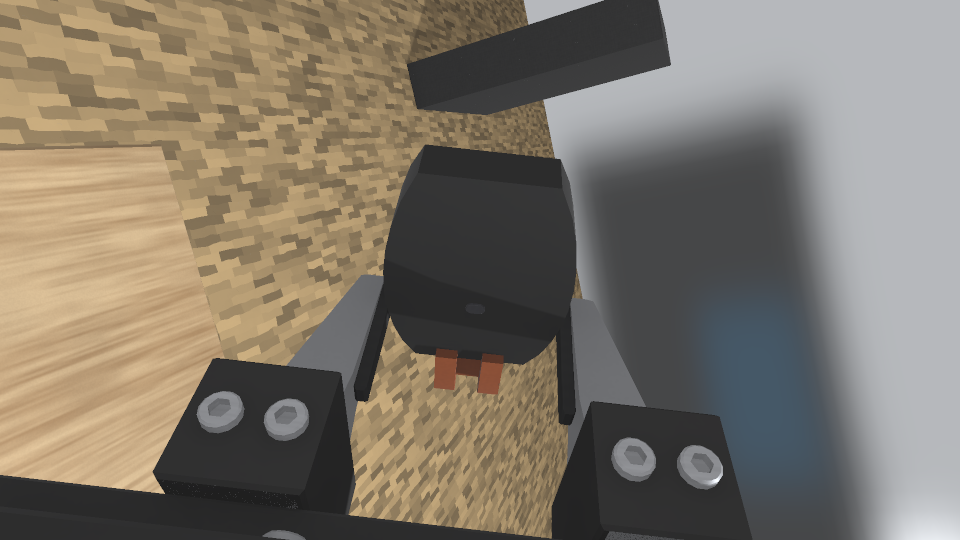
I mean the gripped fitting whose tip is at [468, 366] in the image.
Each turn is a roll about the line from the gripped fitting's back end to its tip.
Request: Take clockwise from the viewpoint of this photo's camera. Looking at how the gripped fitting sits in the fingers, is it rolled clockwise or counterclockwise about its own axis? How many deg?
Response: 1° counterclockwise
